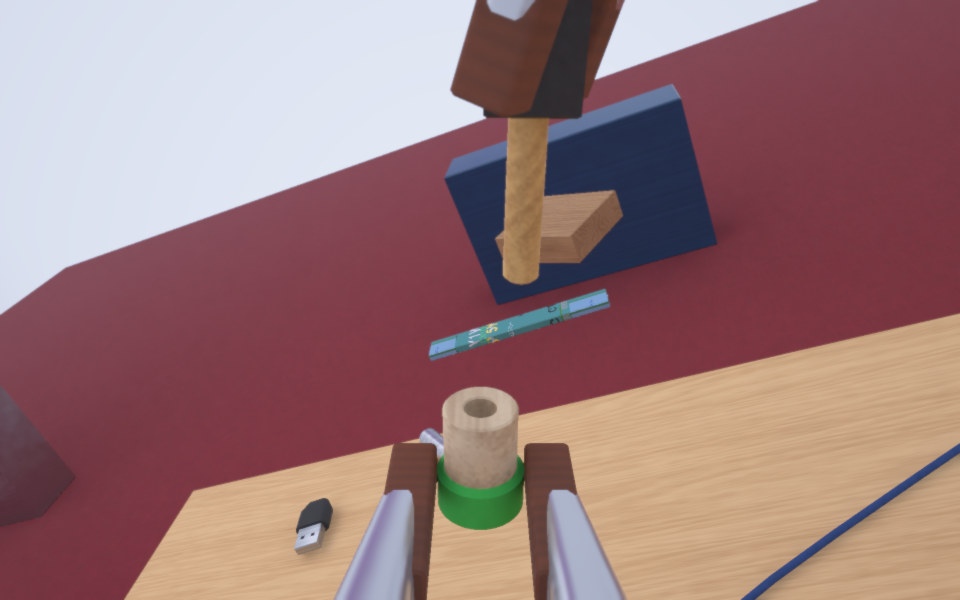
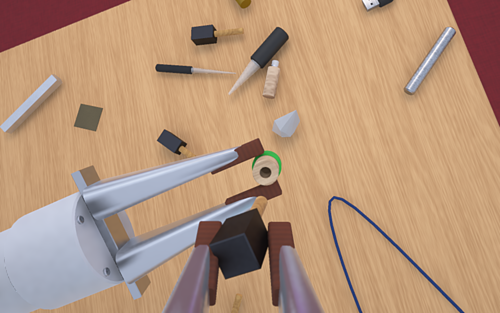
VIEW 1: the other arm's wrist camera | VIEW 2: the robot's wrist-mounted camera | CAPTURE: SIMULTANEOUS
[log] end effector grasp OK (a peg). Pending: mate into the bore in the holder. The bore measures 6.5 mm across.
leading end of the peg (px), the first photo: [520, 276]
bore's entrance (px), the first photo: [480, 406]
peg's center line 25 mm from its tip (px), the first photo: [527, 137]
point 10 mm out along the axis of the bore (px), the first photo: [480, 362]
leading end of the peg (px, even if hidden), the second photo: [261, 201]
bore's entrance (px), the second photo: [265, 172]
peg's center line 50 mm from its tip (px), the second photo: [237, 252]
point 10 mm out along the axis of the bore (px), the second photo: [264, 176]
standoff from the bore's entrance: 29.3 mm
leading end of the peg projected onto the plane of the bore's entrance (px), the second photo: [264, 186]
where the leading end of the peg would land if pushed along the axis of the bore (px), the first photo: [516, 417]
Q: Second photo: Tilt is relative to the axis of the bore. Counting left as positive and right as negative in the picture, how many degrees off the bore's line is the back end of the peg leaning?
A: 7°
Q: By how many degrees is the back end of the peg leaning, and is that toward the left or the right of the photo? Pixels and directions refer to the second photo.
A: 7°, toward the left.
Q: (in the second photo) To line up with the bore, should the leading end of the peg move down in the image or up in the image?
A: up
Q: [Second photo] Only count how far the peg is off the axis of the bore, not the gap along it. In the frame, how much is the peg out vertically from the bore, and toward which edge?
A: 7.7 mm, toward the bottom edge
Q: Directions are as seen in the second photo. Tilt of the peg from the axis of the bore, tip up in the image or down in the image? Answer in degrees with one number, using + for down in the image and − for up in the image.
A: -4
